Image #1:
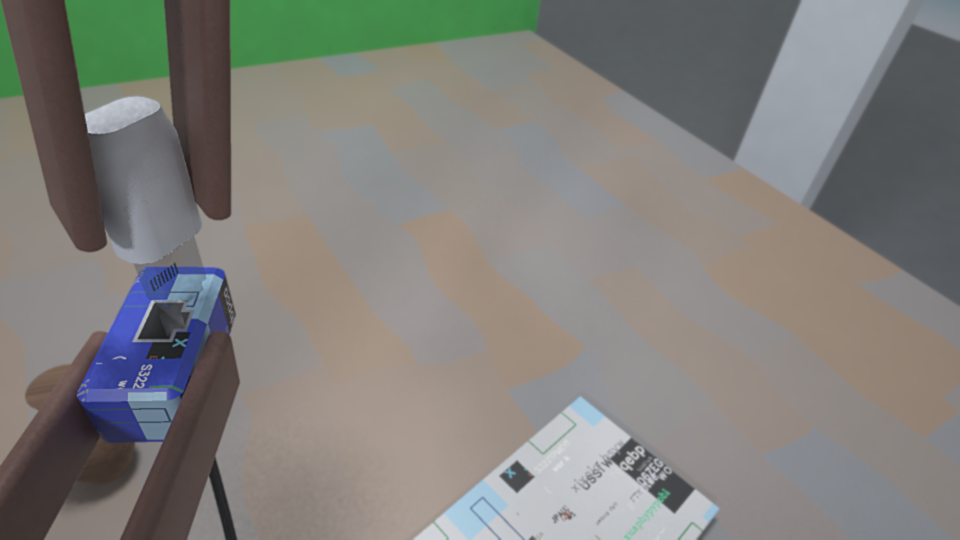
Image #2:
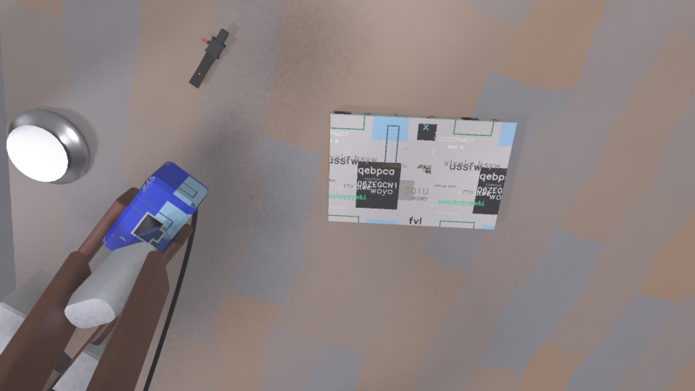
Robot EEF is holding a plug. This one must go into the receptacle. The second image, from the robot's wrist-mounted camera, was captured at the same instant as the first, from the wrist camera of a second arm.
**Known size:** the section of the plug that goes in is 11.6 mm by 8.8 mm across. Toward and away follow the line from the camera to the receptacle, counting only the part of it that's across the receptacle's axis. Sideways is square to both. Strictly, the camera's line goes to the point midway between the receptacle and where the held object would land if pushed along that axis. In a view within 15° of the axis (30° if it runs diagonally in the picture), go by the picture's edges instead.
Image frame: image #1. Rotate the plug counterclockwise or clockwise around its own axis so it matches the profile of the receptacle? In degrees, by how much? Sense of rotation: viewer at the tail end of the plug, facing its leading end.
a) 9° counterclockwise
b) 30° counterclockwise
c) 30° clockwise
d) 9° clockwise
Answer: b
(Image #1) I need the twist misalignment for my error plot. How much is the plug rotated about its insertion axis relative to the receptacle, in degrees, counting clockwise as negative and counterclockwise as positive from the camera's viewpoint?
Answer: -30°
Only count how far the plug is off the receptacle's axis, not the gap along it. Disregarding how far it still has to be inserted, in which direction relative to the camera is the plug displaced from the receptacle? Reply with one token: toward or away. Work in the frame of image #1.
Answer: away
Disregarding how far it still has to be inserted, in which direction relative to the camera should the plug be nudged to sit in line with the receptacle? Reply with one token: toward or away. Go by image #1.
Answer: toward
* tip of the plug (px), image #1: (177, 288)
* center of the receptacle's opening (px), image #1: (161, 320)
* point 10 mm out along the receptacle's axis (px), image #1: (149, 289)
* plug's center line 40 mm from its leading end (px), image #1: (125, 136)
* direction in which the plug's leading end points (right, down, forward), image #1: [-0.09, 0.75, 0.66]
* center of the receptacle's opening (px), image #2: (148, 228)
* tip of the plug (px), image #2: (154, 236)
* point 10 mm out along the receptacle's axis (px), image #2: (136, 241)
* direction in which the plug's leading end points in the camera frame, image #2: [0.03, -0.43, 0.90]
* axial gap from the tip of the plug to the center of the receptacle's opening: 0.0065 m
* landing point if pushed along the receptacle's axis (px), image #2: (161, 227)
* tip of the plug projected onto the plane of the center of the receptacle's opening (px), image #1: (184, 308)
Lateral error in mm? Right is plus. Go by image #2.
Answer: 3.8 mm
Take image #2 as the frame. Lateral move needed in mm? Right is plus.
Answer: -3.8 mm
